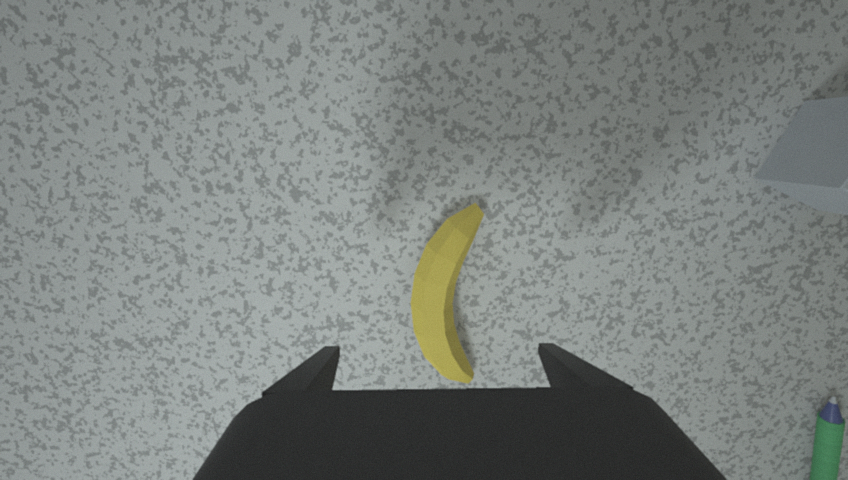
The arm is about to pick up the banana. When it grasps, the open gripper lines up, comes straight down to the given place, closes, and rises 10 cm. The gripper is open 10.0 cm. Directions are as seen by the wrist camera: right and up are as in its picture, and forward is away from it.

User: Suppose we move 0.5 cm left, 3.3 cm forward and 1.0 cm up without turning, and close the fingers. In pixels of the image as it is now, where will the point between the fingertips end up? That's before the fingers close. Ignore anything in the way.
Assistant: (429, 314)

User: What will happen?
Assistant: The fingers miss it, and close on air.
